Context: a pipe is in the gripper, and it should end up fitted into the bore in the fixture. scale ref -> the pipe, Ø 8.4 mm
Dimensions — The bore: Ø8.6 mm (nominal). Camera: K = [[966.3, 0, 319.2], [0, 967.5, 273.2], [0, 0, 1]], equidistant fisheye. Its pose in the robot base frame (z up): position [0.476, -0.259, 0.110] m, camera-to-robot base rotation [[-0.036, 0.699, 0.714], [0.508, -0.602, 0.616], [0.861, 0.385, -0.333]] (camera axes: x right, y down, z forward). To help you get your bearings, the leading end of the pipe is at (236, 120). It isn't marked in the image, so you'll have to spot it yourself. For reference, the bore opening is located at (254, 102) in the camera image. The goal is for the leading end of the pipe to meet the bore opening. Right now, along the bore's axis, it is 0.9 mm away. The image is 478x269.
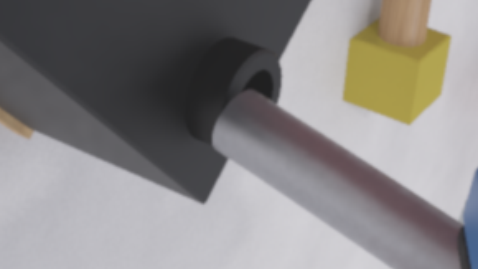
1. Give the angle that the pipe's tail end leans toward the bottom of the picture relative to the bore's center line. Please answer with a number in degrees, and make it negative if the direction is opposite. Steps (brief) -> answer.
Tip at (236, 120)
20 mm back along its center line: (371, 209)
If it were straight, that would be at (386, 180)
The difference has a component of 33.1 px toward the bottom of the picture
At about 9.04 px/mm, that's 33.1 / 9.04 = 3.7 mm
Its tail end leans asin(3.7 / 20) = 11° that way, so its tip points toward the top of the picture
Answer: 11
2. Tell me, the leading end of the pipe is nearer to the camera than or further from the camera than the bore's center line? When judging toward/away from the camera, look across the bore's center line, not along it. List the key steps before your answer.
Tip at (236, 120), bore at (254, 102)
Gap along the axis ≈ 0.9 mm
Pushed straight in, it lands at (229, 118)
Its miss has a component of 17.4 px nearer to the camera
Scale that way ≈ 3.81 px/mm
Offset = 17.4 / 3.81 = 4.6 mm
Answer: Nearer
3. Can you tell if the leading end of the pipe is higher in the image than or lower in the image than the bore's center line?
Lower
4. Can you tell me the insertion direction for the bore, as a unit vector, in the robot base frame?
[0.00, 0.00, -1.00]
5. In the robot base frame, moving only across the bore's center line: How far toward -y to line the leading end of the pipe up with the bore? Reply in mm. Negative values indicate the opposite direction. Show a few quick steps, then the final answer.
Move toward the bottom of the picture ≈ -2.8 mm, along [0.75, -0.66, 0.00]
Move further from the camera ≈ 4.6 mm, along [0.66, 0.75, 0.00]
y: -2.8 × -0.66 + 4.6 × 0.75 = 5.3 mm
Answer: -5.3
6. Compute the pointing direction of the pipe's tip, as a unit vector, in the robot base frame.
[-0.14, 0.12, -0.98]
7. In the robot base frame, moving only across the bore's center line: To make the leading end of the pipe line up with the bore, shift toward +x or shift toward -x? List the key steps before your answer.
Move toward the bottom of the picture ≈ -2.8 mm, along [0.75, -0.66, 0.00]
Move further from the camera ≈ 4.6 mm, along [0.66, 0.75, 0.00]
x: -2.8 × 0.75 + 4.6 × 0.66 = 0.9 mm
Answer: +x
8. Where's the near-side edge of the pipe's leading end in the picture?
(220, 115)
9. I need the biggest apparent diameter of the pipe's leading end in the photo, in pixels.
71
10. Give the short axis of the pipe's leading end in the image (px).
32
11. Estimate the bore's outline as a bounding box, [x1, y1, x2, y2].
[234, 69, 273, 135]
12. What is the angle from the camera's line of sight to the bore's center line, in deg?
63
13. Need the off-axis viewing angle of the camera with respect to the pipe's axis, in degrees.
63
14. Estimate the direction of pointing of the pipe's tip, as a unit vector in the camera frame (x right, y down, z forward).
[-0.78, -0.55, 0.30]
